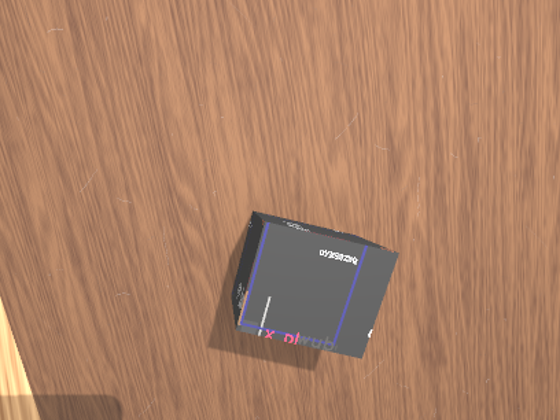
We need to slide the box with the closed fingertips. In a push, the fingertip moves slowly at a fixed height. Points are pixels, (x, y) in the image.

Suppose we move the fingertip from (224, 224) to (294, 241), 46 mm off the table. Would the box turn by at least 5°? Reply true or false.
true
